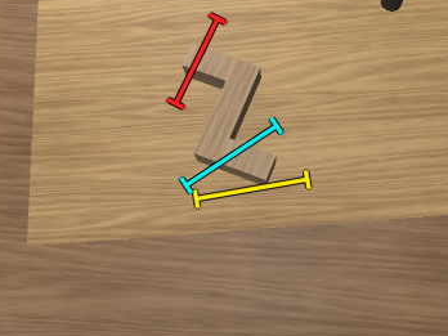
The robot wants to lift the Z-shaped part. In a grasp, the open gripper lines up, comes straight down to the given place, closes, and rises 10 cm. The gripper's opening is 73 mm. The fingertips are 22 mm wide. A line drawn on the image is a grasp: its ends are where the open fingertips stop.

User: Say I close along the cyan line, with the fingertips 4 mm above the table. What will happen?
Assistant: It's held firmly, and lifts cleanly.
